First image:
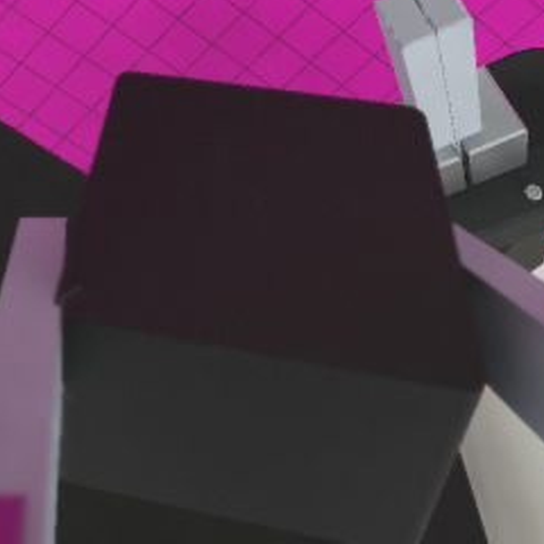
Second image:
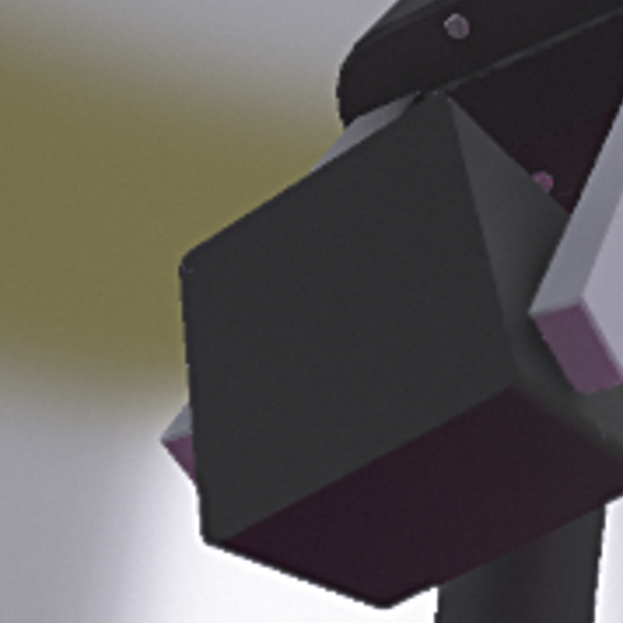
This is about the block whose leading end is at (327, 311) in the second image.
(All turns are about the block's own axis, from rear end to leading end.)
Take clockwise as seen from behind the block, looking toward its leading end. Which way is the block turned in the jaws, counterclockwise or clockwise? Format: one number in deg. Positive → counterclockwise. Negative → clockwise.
-12
